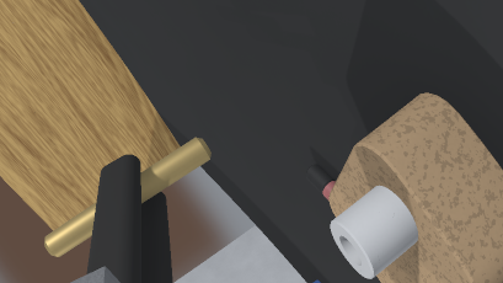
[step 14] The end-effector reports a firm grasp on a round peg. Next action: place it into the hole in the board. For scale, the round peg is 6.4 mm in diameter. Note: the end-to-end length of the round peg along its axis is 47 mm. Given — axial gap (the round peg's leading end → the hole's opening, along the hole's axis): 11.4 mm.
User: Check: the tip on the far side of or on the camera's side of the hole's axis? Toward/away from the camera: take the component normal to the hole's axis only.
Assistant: Far side
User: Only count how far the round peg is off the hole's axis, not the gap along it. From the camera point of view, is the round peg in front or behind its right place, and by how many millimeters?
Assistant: Behind, 10.7 mm
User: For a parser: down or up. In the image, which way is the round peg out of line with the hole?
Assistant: up
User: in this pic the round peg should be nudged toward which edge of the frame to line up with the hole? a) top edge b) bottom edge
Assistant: b
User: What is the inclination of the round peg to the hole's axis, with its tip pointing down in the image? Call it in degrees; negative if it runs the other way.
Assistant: +3
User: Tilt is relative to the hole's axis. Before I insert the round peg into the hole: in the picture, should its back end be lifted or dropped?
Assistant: Dropped
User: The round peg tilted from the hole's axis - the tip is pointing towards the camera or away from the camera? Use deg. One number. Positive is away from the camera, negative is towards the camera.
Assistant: -2
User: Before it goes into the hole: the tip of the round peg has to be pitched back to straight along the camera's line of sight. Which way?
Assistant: Away from the lens
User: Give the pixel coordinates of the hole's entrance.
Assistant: (350, 250)
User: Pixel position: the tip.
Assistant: (206, 145)
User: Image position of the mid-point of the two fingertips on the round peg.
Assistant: (134, 186)
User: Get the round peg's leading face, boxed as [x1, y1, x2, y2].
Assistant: [201, 138, 211, 153]
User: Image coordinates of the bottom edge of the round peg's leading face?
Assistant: (211, 153)
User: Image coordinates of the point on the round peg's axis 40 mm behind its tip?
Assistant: (71, 233)
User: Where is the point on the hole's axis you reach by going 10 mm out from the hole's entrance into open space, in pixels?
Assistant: (315, 277)
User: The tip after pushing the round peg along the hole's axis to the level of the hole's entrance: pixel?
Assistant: (243, 119)
